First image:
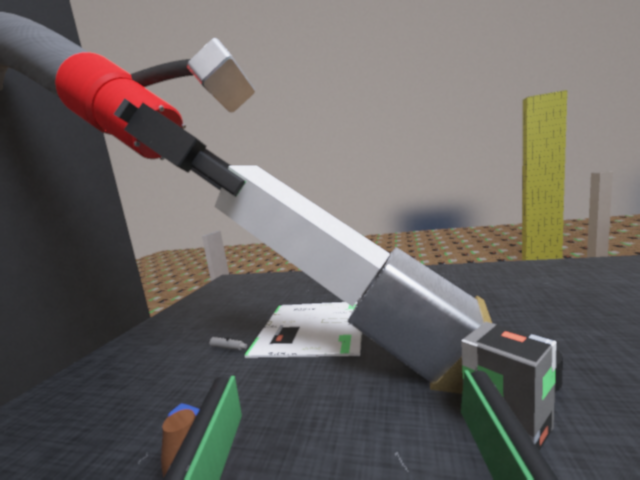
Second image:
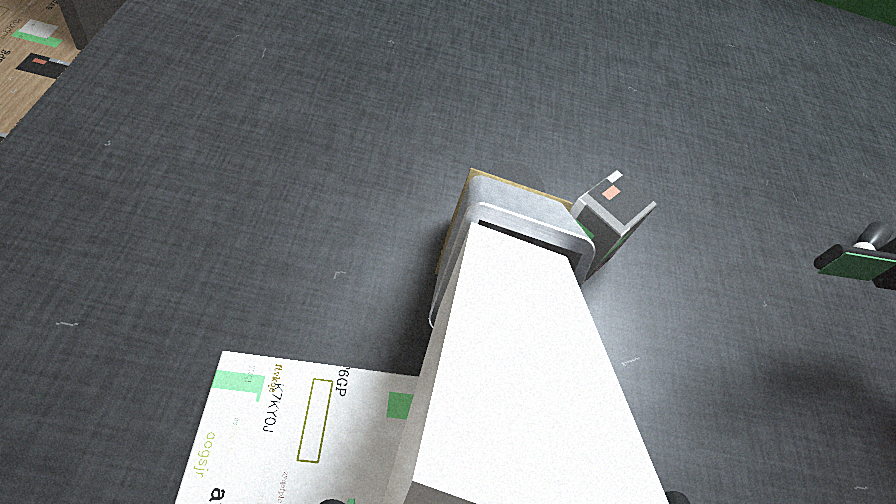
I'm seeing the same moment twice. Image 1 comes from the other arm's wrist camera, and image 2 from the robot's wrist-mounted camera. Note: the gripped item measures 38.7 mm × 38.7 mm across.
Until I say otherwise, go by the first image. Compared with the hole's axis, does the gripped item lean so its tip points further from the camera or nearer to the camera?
nearer
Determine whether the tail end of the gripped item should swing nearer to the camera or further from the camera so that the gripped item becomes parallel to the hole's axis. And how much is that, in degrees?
nearer, 2°
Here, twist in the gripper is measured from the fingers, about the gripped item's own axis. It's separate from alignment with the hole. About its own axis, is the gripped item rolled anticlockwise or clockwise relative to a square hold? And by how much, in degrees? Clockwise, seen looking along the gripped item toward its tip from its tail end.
clockwise, 23°
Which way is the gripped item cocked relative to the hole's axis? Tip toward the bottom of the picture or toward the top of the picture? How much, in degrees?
0°
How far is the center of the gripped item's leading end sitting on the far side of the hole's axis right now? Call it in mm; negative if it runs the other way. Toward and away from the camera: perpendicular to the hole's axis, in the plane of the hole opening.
4.3
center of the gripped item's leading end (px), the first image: (371, 279)
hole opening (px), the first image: (372, 281)
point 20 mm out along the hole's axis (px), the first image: (351, 267)
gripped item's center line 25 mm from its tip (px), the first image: (345, 261)
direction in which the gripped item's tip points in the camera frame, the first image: [0.80, 0.55, -0.21]
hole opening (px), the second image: (511, 285)
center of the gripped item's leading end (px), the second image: (500, 284)
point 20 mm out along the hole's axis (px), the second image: (515, 304)
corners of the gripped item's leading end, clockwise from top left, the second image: (471, 221), (566, 256), (528, 342), (438, 310)
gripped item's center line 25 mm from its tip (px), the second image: (500, 308)
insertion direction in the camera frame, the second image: [0.05, -0.29, 0.96]
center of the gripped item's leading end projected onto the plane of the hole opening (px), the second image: (500, 283)
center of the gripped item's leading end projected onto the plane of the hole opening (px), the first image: (373, 280)
